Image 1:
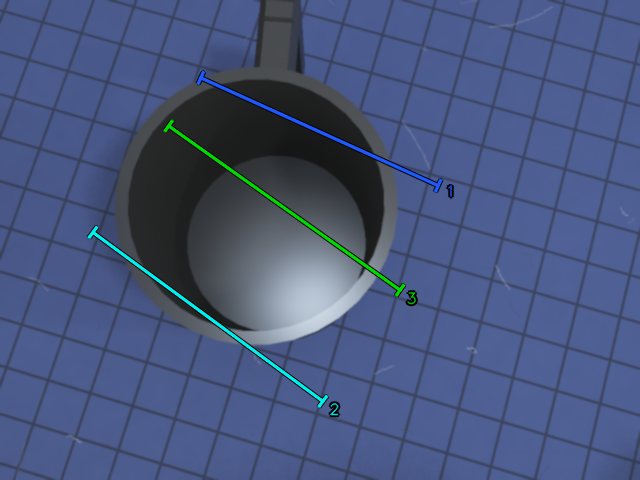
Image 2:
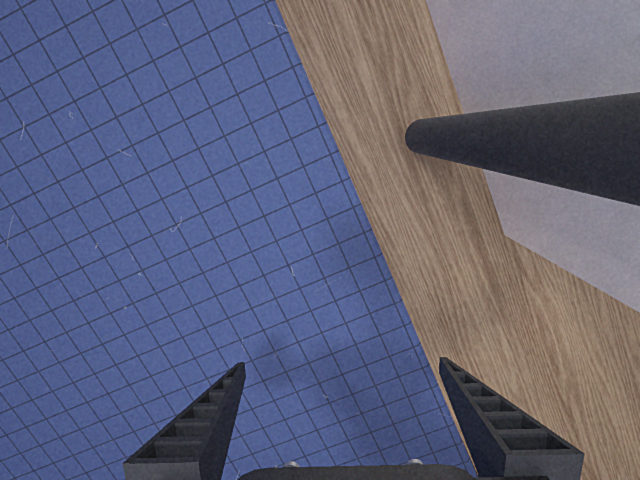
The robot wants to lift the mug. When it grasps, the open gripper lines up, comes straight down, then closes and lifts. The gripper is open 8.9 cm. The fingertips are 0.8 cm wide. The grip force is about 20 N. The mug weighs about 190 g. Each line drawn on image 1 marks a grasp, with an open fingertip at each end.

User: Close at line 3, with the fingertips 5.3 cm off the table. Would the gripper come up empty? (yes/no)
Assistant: no
